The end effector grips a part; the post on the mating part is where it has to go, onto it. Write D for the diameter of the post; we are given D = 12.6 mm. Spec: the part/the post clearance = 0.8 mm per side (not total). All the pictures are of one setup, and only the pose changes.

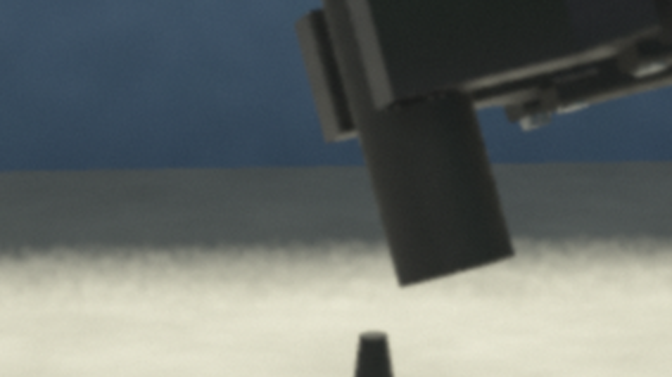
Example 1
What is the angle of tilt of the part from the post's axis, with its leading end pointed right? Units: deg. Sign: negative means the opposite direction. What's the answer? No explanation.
14.7
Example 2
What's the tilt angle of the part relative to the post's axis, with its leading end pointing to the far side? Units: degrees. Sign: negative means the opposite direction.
-13.9

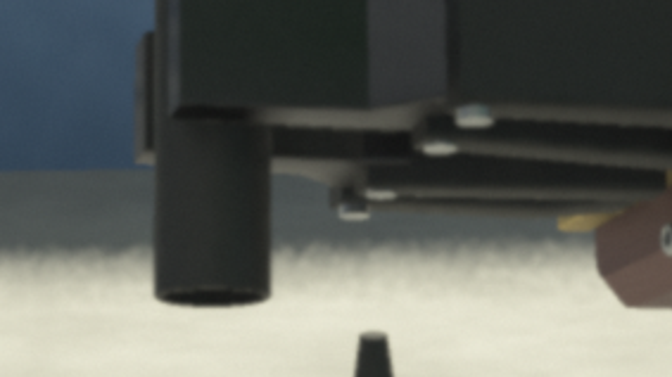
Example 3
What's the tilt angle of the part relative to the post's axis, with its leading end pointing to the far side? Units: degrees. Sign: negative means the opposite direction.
-23.0

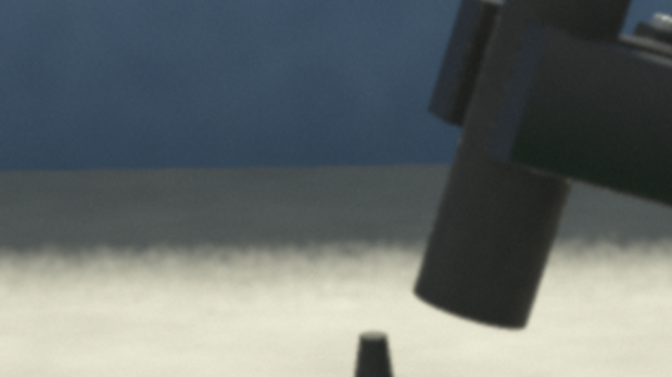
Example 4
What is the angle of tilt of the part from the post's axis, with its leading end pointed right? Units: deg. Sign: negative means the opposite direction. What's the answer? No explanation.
-17.3
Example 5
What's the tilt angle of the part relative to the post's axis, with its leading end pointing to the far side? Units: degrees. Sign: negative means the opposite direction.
-1.9

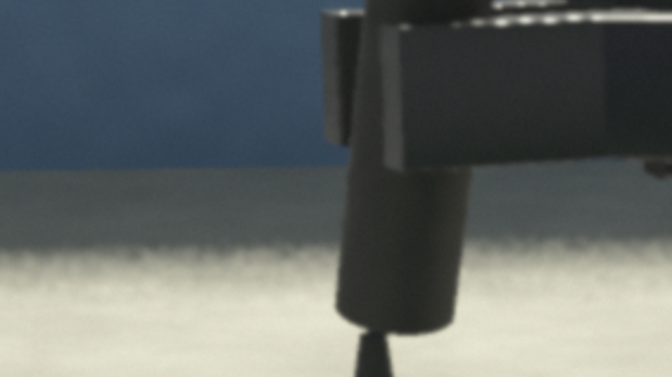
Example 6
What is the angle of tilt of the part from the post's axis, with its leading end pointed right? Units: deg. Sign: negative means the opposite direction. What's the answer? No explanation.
-6.3
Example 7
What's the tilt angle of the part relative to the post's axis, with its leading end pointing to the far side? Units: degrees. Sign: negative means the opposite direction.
9.2

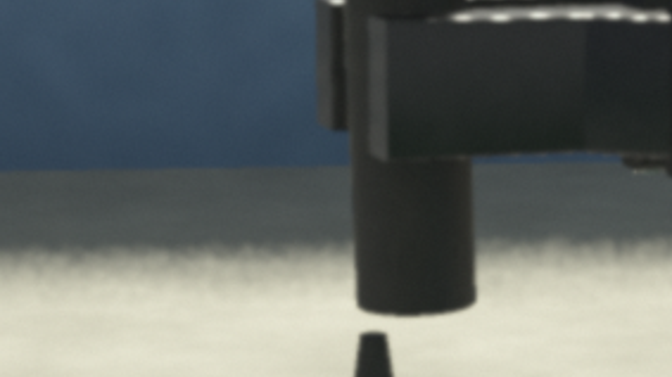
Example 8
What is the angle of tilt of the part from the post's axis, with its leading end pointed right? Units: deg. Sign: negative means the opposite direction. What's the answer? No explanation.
1.6
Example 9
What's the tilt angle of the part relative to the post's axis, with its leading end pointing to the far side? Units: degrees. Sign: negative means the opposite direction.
-0.9

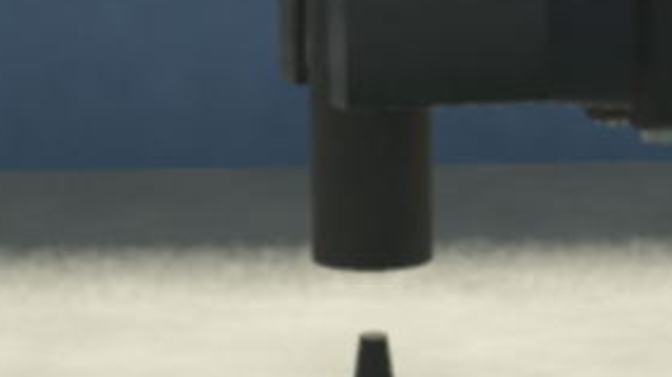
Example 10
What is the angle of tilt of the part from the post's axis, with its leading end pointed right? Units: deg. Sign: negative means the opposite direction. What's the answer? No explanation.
0.0
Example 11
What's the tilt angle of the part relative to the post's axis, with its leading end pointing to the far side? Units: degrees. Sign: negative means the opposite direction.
0.0

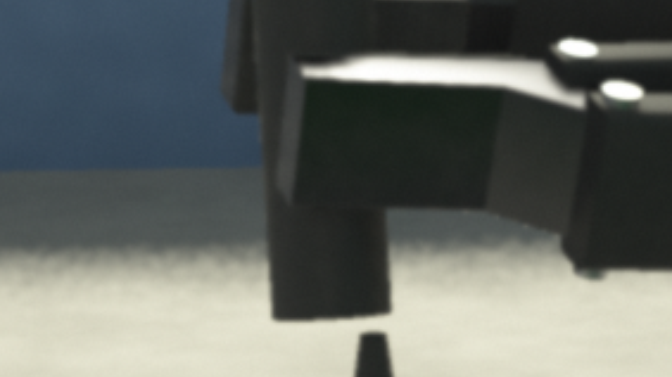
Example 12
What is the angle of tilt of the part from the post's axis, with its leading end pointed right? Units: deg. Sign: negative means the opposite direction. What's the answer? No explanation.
2.6
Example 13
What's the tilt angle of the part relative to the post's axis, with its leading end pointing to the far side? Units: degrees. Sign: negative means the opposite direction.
-10.1

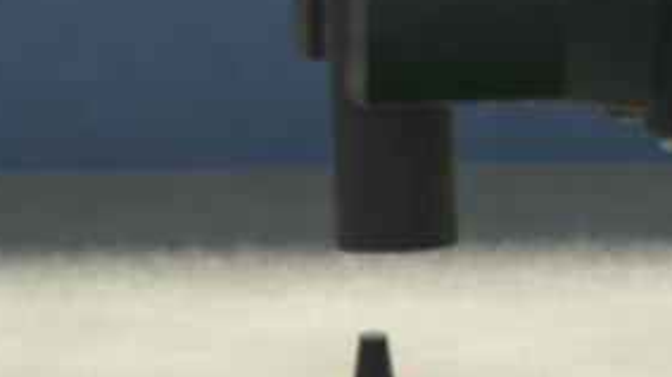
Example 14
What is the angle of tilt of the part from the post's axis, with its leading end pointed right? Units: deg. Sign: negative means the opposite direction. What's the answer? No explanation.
1.8
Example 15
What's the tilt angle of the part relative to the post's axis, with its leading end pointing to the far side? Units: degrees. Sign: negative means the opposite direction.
-5.7
